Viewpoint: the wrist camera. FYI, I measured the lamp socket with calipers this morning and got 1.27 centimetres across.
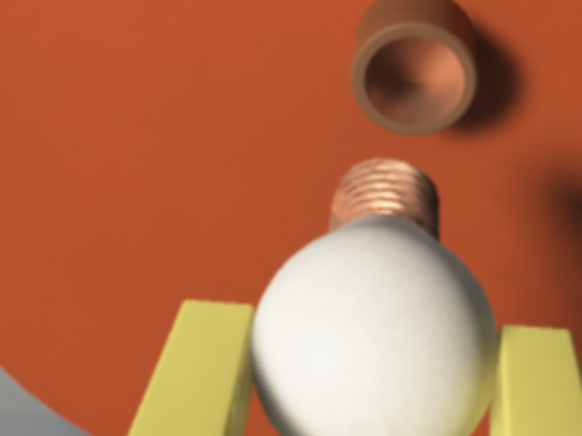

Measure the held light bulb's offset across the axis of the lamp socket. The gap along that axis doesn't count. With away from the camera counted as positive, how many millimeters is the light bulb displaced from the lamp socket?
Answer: 2 mm
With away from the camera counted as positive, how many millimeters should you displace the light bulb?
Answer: -2 mm
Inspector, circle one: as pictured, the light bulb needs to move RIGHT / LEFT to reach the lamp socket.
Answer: Right
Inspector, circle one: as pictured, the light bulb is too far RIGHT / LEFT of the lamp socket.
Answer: Left
